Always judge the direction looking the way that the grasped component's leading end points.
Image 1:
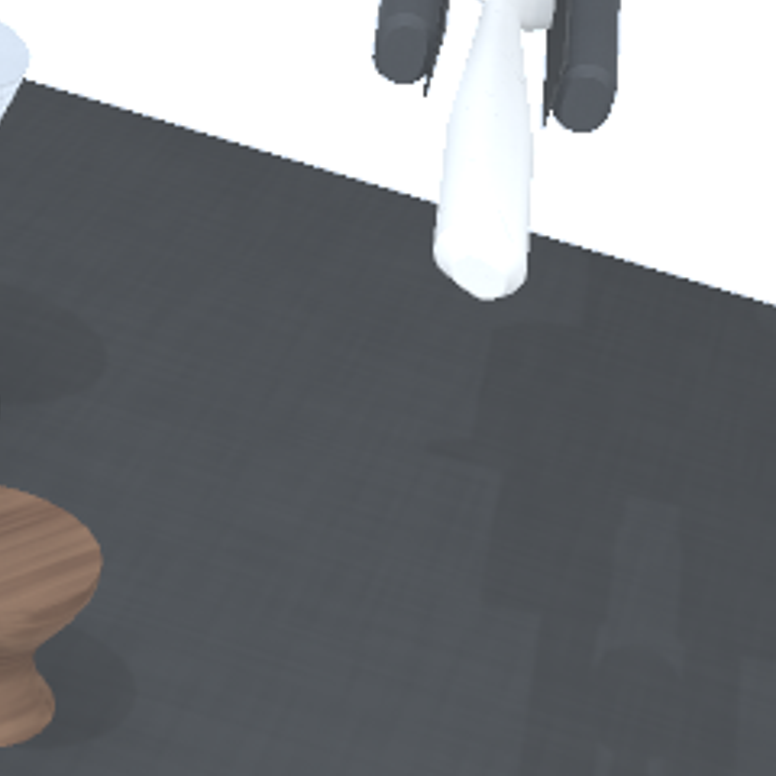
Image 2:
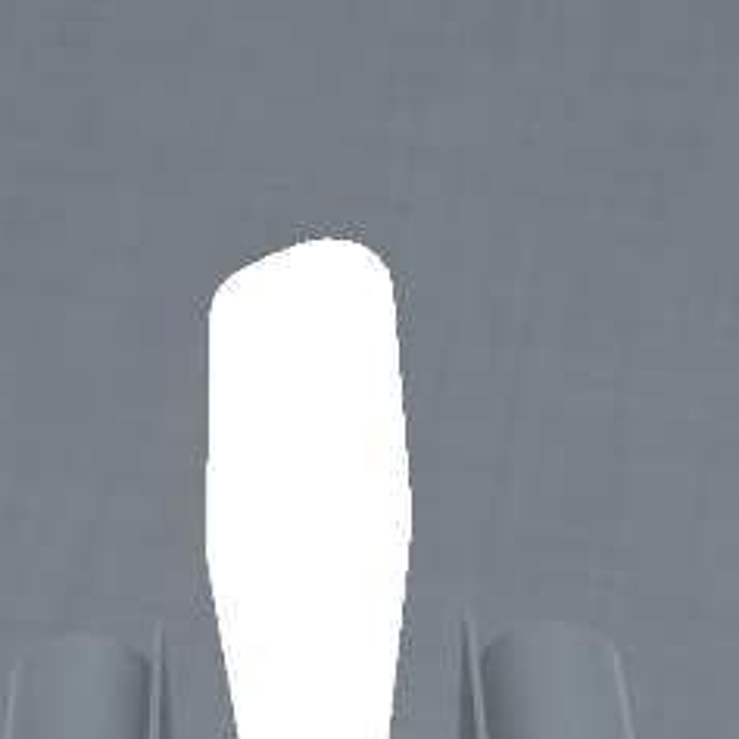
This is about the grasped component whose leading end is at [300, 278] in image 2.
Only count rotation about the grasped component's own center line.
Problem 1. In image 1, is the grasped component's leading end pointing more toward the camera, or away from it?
Toward

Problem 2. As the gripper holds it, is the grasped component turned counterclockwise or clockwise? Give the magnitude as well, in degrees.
Counterclockwise, 22 degrees
